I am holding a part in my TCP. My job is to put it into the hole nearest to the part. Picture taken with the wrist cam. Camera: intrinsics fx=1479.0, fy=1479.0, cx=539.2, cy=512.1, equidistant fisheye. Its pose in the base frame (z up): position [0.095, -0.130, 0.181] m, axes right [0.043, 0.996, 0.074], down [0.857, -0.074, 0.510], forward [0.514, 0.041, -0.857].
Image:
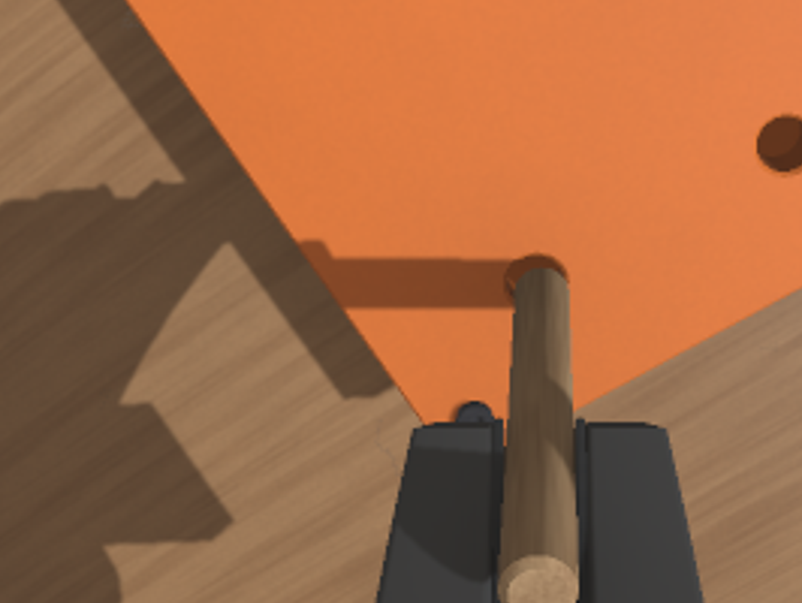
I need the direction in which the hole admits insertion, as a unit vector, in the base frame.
[0.00, 0.00, -1.00]
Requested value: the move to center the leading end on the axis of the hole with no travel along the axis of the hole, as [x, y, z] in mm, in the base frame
[-0.2, -0.5, 0.0]
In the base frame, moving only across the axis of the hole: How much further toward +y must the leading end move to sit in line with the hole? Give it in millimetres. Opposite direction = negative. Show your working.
Move to the right ≈ -0.5 mm, along [-0.14, 0.99, 0.00]
Move away from the viewer ≈ -0.3 mm, along [0.99, 0.14, 0.00]
y: -0.5 × 0.99 + -0.3 × 0.14 = -0.5 mm
Answer: -0.5
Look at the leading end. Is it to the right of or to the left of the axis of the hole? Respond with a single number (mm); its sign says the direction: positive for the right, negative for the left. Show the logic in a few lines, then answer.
Leading end at (542, 290), hole at (535, 283)
Gap along the axis ≈ 1.6 mm
Pushed straight in, it lands at (540, 285)
Its miss has a component of 4.5 px to the right
Scale that way ≈ 9.21 px/mm
Offset = 4.5 / 9.21 = 0.5 mm
Answer: 0.5
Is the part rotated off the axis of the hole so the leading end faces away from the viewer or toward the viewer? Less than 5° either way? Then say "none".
none
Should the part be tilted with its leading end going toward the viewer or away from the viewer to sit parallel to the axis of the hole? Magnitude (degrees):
1° toward
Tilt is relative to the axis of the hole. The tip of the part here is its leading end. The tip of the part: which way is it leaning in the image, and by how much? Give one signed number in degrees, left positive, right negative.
-4°
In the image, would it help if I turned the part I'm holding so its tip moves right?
No
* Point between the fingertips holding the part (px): (539, 438)
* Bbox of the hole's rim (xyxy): [507, 256, 564, 309]
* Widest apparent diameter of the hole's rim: 58 px
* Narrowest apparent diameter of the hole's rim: 53 px
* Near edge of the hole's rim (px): (530, 256)
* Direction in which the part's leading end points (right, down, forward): [0.01, -0.50, 0.86]
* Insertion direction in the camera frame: [-0.07, -0.51, 0.86]
